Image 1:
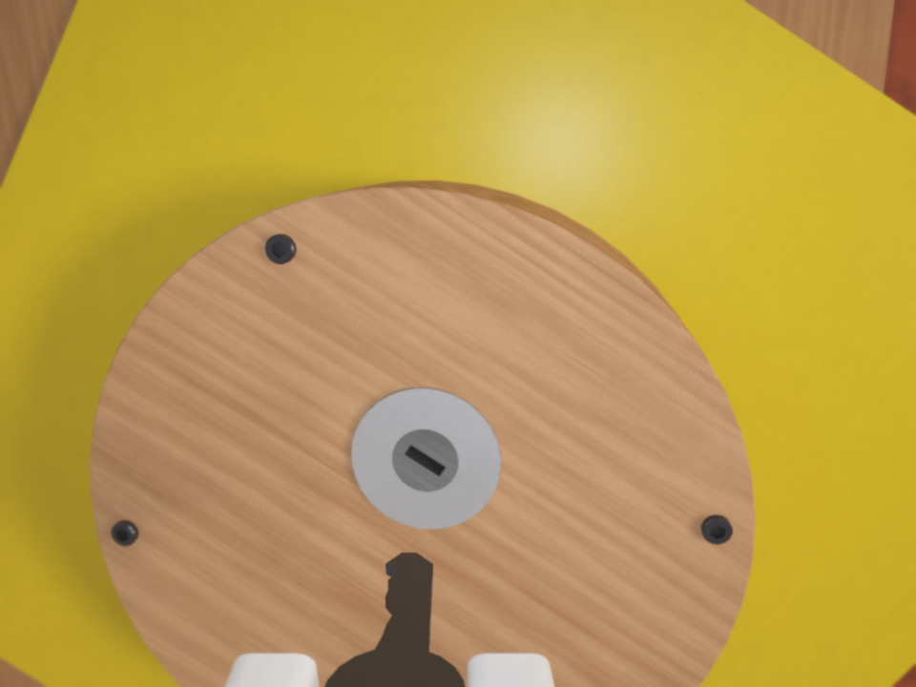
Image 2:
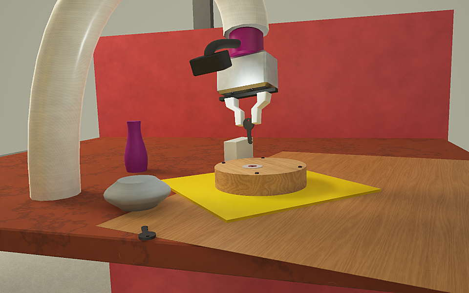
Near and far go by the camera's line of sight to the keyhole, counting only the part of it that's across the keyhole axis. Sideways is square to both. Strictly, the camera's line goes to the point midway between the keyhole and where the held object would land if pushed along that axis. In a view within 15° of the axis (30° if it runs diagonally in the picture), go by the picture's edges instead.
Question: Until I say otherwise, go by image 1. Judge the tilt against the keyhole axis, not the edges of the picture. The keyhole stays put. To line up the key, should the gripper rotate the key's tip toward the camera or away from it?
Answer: Rotate the tip 2° away from the camera.

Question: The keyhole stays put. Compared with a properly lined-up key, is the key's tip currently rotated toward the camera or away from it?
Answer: The tip is rotated 2° toward the camera.

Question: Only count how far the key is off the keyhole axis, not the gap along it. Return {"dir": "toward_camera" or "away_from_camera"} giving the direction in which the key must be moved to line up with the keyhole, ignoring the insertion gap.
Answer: {"dir": "toward_camera"}

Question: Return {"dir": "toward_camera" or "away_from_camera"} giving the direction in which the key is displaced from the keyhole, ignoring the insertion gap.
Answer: {"dir": "away_from_camera"}

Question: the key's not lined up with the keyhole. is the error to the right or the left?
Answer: to the right

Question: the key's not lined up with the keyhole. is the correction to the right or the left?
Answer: to the left

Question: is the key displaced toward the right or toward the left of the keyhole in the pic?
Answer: toward the right

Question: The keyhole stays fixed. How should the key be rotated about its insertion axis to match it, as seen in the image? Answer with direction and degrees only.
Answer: clockwise 32 degrees

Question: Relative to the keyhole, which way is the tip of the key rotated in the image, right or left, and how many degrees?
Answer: Left, 9 degrees

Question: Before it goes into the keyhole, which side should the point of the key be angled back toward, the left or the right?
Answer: It should be angled back toward the right.

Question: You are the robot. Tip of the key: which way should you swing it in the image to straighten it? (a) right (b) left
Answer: a
